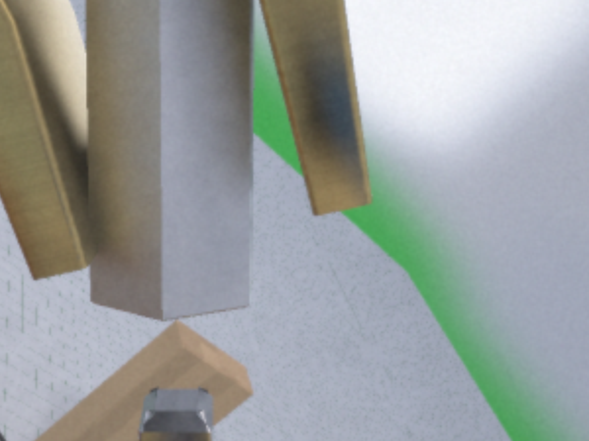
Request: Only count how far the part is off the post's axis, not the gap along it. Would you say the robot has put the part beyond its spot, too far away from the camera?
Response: Yes

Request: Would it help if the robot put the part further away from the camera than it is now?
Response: No

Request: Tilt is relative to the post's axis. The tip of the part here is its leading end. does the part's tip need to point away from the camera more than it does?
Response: yes

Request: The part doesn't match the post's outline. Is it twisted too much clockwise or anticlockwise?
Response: clockwise

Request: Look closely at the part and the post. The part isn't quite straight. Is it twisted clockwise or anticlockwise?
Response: clockwise

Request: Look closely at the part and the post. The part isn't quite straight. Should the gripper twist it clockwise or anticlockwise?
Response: anticlockwise
